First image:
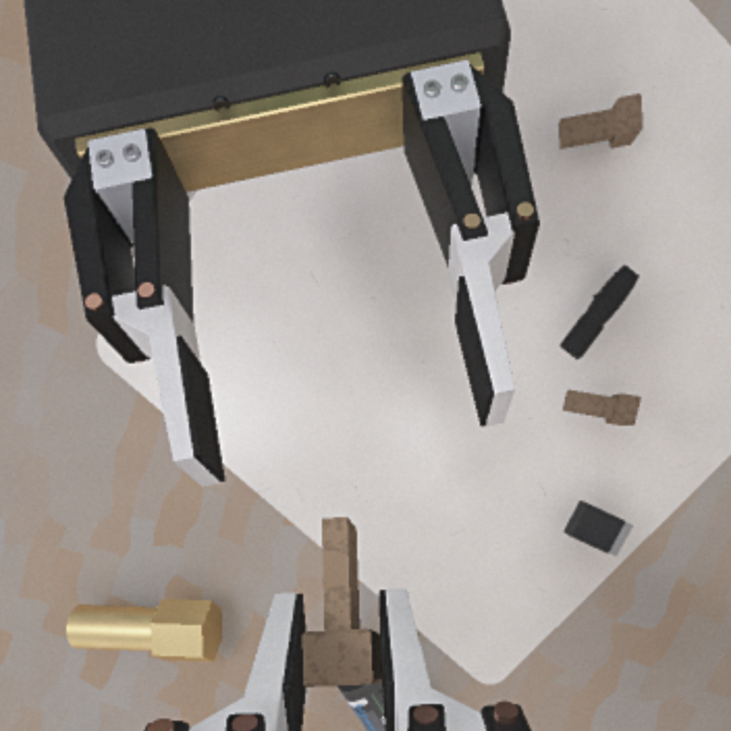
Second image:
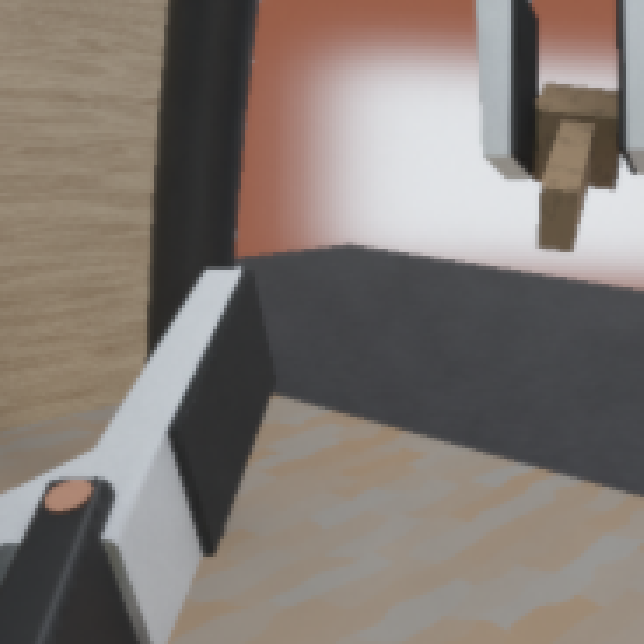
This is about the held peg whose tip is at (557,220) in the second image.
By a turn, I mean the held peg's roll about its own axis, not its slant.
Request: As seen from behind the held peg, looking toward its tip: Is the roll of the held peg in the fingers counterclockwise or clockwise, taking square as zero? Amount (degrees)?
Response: 10° counterclockwise

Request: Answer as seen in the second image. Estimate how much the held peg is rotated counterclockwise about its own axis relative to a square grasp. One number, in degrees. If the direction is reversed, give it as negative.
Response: -10
